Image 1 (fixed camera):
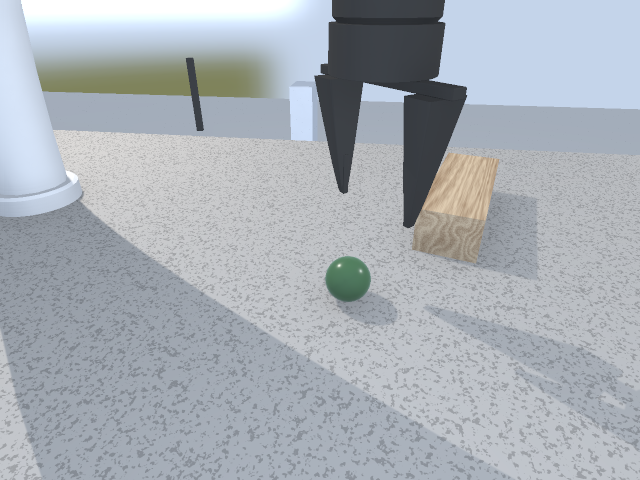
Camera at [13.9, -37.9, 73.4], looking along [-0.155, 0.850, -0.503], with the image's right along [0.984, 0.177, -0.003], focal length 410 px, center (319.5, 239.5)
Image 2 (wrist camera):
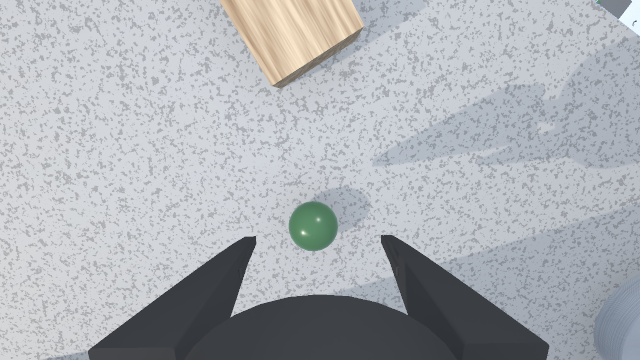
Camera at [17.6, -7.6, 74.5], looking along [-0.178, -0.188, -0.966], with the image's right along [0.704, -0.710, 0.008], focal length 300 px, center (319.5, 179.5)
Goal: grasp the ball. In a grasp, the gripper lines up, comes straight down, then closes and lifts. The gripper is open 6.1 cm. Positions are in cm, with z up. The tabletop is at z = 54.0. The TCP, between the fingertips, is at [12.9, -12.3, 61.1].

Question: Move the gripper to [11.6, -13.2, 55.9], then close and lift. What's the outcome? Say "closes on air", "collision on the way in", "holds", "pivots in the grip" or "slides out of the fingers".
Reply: holds
